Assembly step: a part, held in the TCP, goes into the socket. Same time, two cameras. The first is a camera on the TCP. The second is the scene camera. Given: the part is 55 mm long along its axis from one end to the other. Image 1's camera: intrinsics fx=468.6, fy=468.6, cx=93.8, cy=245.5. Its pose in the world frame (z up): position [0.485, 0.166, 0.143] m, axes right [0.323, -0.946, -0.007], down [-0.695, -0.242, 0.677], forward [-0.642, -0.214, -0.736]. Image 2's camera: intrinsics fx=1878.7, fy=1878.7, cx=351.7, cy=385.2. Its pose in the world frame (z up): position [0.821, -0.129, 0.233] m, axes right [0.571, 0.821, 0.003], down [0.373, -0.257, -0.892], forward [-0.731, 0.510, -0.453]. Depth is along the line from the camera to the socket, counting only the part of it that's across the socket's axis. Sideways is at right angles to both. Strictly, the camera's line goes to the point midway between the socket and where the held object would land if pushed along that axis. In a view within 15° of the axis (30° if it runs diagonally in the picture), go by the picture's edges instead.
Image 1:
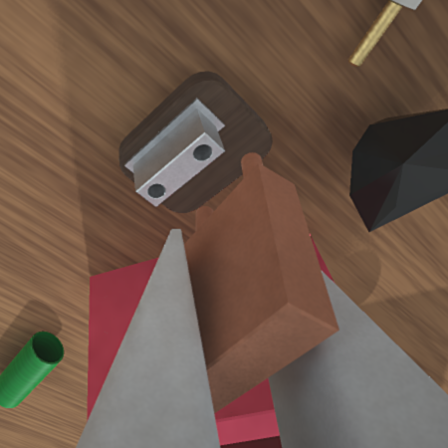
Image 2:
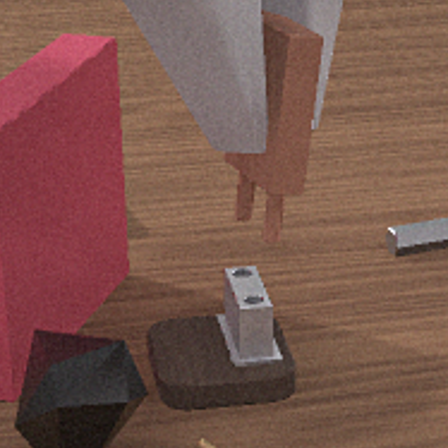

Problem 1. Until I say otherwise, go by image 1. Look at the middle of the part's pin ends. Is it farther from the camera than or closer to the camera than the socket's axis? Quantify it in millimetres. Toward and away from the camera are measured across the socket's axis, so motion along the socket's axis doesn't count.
7 mm closer
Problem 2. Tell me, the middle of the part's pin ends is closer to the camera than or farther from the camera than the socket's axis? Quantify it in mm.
7 mm closer
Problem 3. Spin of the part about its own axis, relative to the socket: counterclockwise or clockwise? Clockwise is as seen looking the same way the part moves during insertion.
Counterclockwise
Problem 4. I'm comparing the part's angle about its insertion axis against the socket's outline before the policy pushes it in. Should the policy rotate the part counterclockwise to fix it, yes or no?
No.
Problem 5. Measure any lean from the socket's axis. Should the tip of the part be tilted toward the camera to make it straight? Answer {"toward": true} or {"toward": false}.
{"toward": true}
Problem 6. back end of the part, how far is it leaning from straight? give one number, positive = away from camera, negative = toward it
-6°
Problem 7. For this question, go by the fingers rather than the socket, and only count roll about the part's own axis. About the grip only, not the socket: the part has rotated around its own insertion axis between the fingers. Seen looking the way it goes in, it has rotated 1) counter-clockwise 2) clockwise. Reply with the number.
2
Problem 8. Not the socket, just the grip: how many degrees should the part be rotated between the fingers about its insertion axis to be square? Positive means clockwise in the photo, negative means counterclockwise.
-28°
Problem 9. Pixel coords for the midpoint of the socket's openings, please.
[178, 172]
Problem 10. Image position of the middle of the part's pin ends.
[226, 187]
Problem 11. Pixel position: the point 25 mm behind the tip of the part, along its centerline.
[233, 250]
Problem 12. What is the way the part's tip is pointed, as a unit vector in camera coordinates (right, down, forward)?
[0.16, -0.63, 0.76]
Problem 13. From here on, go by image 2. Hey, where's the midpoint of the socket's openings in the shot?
[247, 286]
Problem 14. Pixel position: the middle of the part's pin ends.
[256, 230]
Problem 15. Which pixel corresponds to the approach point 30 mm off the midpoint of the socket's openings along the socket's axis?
[245, 183]
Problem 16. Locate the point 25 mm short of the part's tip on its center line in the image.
[267, 137]
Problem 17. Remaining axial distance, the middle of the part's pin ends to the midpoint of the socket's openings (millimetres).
22 mm
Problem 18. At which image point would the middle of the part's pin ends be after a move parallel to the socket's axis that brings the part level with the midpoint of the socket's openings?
[257, 305]
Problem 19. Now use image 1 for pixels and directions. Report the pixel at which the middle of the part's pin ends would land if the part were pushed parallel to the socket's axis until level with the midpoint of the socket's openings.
[211, 143]
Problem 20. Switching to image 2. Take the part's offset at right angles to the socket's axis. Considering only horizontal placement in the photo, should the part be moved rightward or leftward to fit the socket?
It should be moved leftward.
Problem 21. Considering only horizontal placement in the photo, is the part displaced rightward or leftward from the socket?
It's displaced rightward.
